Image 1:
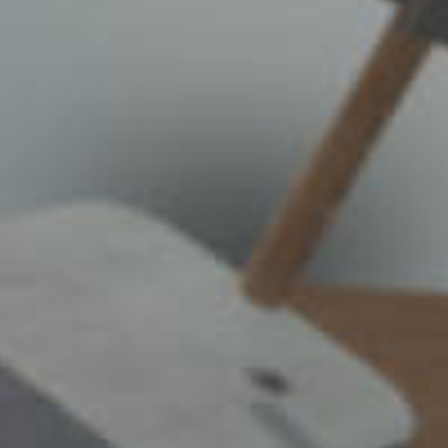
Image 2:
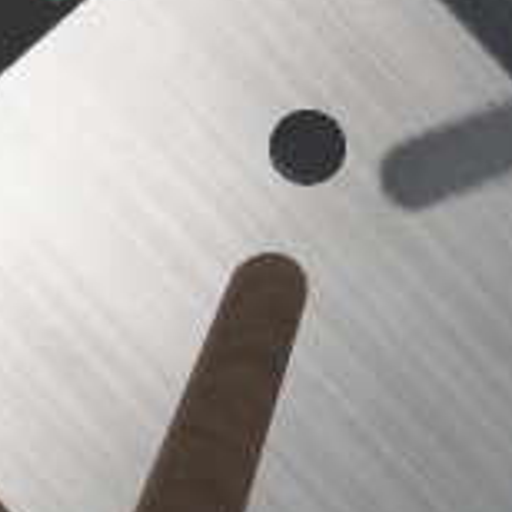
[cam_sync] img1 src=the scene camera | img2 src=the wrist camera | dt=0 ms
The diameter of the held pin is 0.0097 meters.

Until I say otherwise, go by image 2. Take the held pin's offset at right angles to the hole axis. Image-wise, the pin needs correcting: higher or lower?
Higher

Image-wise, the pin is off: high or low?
Low

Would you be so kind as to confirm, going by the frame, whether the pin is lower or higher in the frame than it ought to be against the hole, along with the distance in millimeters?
Lower, 11 mm

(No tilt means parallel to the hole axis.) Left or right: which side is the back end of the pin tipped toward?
Right

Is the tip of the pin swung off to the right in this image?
No.
